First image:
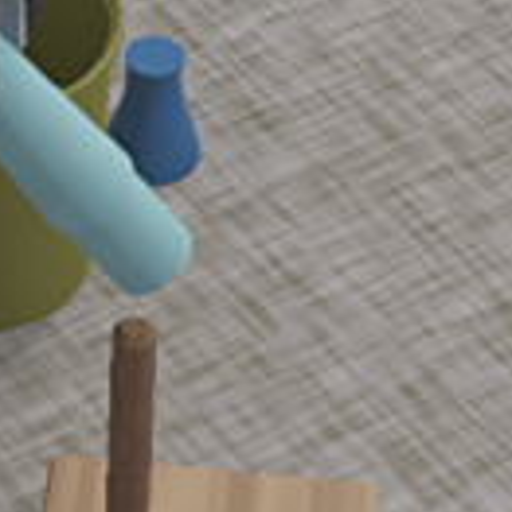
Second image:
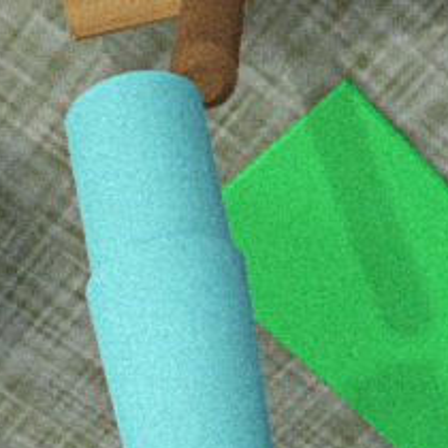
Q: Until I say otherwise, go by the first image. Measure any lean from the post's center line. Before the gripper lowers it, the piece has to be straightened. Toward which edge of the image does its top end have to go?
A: Right

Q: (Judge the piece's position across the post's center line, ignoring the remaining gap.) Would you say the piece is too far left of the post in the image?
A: No

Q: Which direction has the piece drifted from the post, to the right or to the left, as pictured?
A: It has drifted to the right.

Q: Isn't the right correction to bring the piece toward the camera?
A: Yes

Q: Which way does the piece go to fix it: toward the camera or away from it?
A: Toward the camera, 5.7 mm.

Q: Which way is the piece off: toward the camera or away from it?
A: Away from the camera, 5.7 mm.

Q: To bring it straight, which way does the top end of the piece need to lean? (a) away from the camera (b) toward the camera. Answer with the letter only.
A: a

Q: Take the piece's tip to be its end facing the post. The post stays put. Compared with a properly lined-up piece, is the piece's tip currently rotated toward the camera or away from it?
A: The tip is rotated 5.6° away from the camera.

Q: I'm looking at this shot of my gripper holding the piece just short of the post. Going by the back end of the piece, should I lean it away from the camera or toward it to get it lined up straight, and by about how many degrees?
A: Away from the camera, 5.6°
